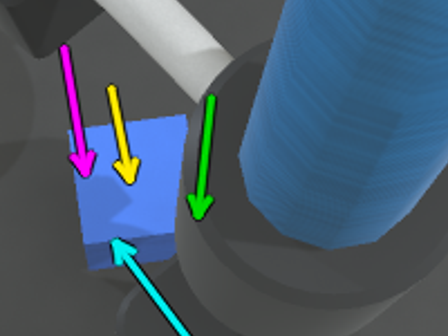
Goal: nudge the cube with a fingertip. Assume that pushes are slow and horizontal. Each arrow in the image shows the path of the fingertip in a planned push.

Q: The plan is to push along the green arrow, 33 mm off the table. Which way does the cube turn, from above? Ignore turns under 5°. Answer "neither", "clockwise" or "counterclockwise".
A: clockwise
